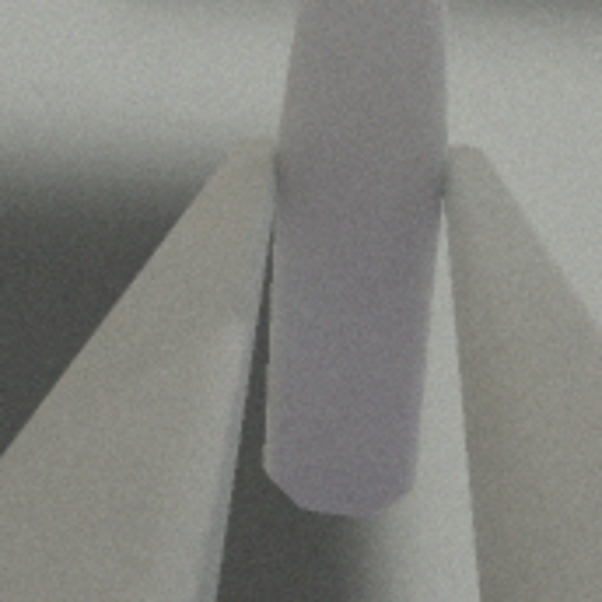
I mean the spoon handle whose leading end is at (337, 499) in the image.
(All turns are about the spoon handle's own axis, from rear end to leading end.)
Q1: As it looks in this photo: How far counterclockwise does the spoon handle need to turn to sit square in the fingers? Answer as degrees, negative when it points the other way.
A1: 4
